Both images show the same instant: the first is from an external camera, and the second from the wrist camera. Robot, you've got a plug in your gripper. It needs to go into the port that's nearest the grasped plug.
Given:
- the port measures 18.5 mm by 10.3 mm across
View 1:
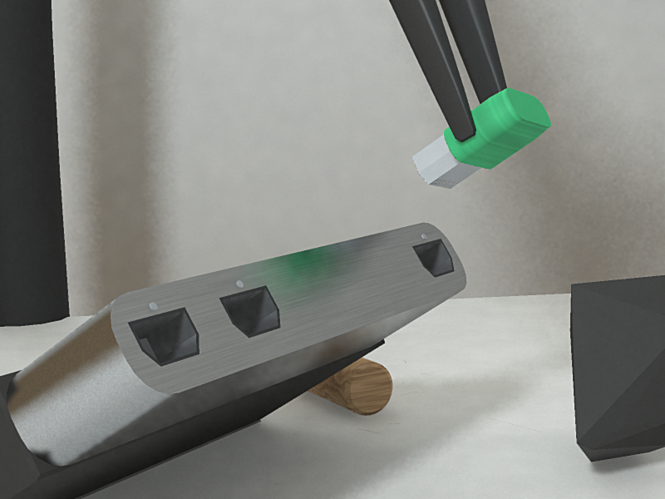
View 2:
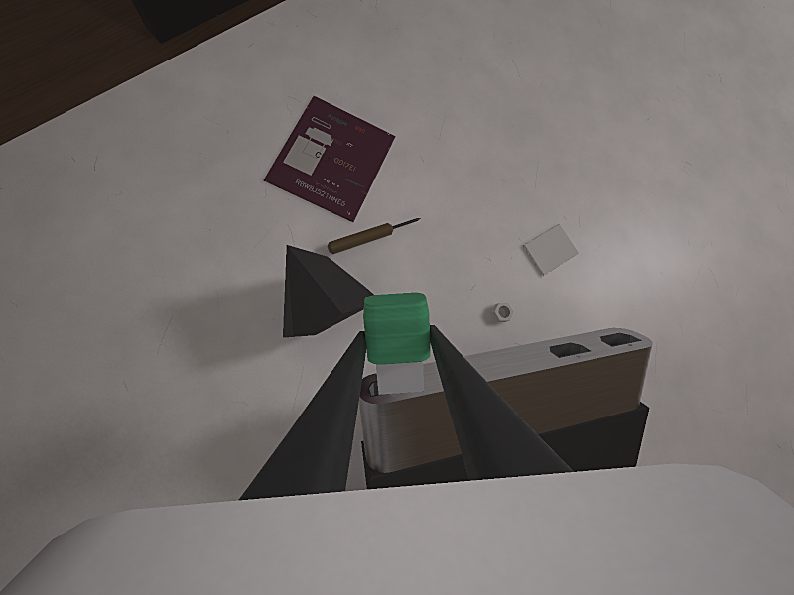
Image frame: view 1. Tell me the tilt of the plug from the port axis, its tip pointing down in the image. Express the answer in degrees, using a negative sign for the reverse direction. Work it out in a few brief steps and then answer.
Tip at (433, 174)
30 mm back along its center line: (507, 122)
If it were straight, that would be at (507, 122)
The difference has a component of 0.0 px down in the image
At about 3.3 px/mm, that's 0.0 / 3.3 = 0.0 mm
Its rear end leans asin(0.0 / 30) = 0° that way
=> 0
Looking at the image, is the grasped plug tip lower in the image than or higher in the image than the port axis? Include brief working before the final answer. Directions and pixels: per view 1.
Tip at (433, 174), port at (435, 258)
Gap along the axis ≈ 14.4 mm
Pushed straight in, it lands at (399, 197)
Its miss has a component of 70.9 px up in the image
Scale that way ≈ 3.12 px/mm
Offset = 70.9 / 3.12 = 22.7 mm
=> higher
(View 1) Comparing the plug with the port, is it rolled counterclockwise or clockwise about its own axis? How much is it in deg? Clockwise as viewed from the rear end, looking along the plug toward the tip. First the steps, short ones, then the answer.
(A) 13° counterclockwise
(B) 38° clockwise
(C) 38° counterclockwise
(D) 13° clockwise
Across its tip, its midline runs from (427, 161) to (438, 187)
Matched to the port, that would run from (425, 160) to (440, 187)
So it's rolled about 13° clockwise
=> D
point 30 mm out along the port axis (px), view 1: (509, 211)
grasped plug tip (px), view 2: (400, 386)
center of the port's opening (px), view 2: (388, 385)
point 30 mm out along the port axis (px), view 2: (383, 329)
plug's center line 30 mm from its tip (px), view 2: (396, 319)
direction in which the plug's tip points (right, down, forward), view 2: [0.06, 0.94, 0.35]
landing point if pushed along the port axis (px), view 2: (402, 415)
